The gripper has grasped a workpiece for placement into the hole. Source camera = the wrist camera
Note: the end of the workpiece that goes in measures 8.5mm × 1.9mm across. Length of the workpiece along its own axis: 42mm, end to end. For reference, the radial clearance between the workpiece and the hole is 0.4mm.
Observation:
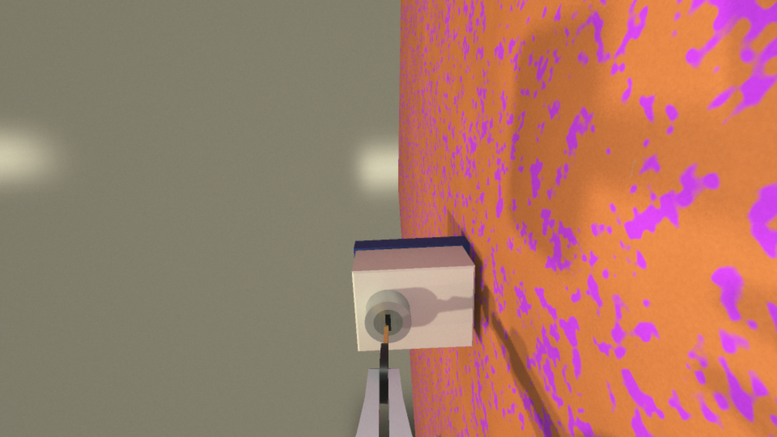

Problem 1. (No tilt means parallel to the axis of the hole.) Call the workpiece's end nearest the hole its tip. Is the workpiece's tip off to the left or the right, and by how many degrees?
The right, 2°

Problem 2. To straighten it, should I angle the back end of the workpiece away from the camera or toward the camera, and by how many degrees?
Away from the camera, 4 degrees

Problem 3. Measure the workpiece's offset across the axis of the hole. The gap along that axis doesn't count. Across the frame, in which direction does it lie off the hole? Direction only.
left

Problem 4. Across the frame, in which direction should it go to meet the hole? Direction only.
right

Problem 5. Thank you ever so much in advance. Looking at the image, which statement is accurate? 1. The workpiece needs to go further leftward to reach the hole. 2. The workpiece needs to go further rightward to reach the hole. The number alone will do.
2
